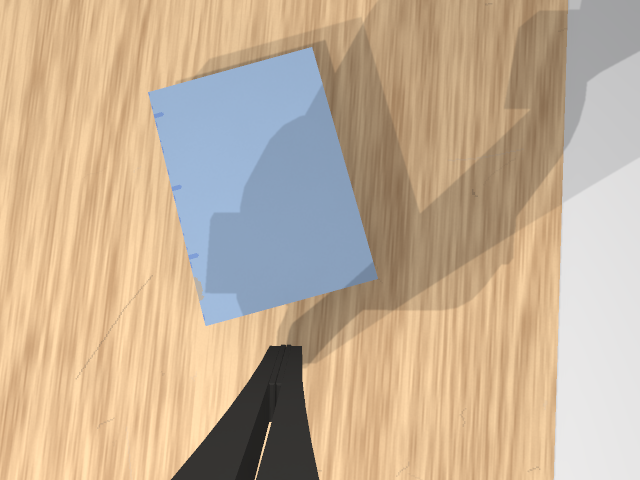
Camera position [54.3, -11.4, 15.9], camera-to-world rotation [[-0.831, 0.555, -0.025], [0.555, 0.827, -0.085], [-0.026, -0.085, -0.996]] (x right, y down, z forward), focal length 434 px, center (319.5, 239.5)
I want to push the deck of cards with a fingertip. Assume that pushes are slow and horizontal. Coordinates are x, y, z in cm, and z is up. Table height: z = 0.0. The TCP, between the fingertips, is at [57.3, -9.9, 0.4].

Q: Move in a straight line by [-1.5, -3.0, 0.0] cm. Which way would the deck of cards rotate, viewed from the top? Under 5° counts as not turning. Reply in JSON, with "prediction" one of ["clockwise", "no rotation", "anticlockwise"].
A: {"prediction": "no rotation"}

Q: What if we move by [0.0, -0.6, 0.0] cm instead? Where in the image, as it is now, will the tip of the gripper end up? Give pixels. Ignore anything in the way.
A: [276, 345]

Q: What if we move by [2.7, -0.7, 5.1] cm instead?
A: [150, 444]

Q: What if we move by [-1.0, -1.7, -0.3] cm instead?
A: [283, 302]
